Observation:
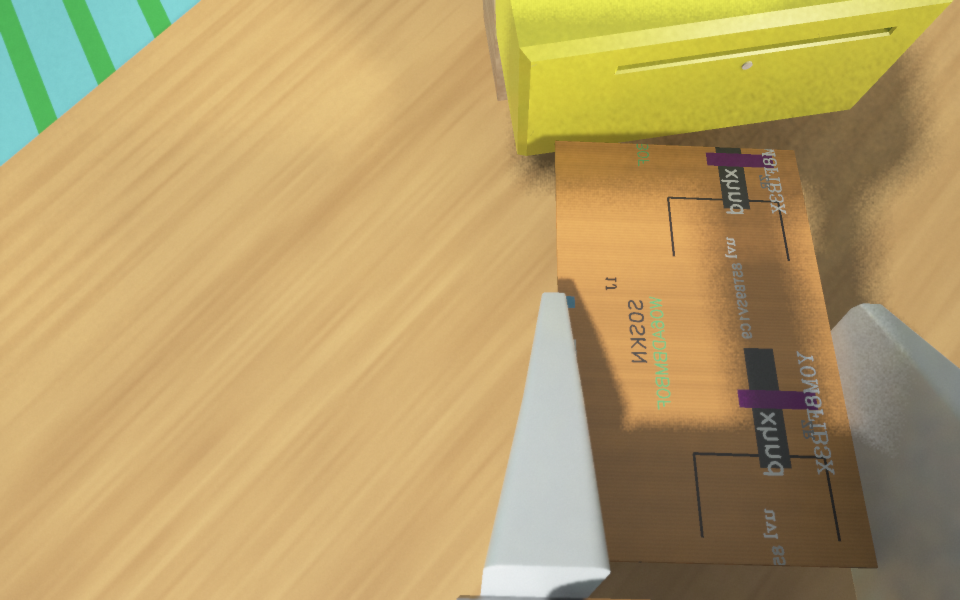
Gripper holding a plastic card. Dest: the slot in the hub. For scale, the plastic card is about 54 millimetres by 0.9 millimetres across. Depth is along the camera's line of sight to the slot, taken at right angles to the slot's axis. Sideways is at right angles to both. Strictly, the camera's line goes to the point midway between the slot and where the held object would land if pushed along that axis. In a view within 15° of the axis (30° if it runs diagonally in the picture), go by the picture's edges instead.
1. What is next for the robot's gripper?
Tilt the plastic card's rear end 6° right and 9° away from the camera, pivoting on its tip. Turn it 4° counterclockwise, as seen from its rear end. Shift the plastic card 19.7 mm right and 11.5 mm toward the camera. Then push it straight in.
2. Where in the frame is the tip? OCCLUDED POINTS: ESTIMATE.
(674, 146)
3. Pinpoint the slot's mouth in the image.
(754, 50)
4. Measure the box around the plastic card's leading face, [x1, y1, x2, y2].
[560, 140, 788, 151]
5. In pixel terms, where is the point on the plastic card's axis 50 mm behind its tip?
(698, 360)
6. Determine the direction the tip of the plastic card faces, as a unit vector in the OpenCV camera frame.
[0.03, -0.93, 0.36]
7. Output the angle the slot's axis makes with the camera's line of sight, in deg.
58°
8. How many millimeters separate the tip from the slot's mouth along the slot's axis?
7.6 mm
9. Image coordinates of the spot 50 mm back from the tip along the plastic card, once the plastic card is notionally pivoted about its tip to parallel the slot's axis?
(731, 363)
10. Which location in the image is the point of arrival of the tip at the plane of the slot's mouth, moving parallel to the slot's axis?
(666, 117)
